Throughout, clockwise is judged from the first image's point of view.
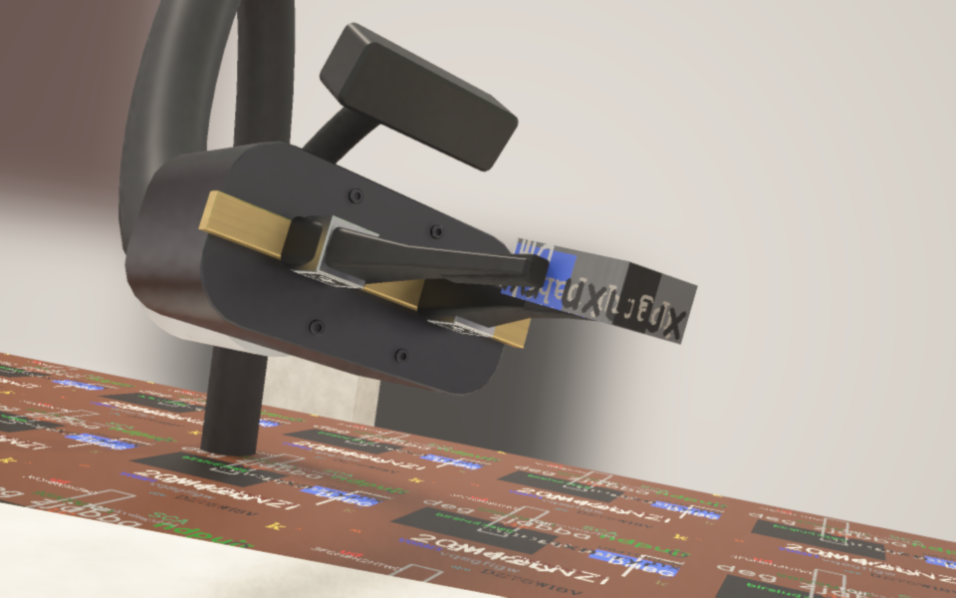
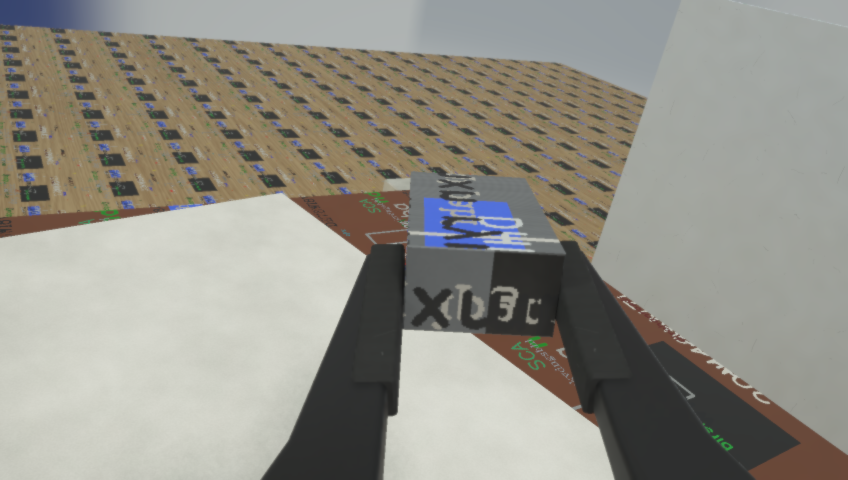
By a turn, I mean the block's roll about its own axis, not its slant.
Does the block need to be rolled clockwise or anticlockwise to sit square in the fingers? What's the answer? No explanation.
Clockwise
